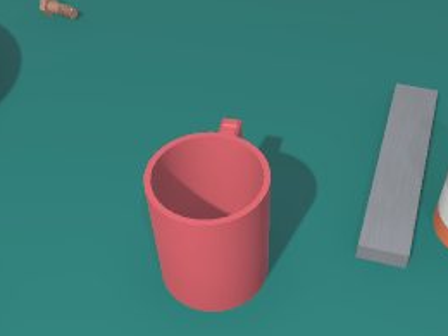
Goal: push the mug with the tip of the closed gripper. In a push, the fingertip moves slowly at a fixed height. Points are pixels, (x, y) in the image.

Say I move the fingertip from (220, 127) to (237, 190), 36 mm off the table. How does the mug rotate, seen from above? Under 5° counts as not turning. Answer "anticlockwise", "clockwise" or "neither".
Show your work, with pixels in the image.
In the image, it goes mostly down.
The center of mass is at (214, 222).
The push's line passes right of the center of mass.
Pushing down, right of the center of mass, turns it clockwise.
Answer: clockwise
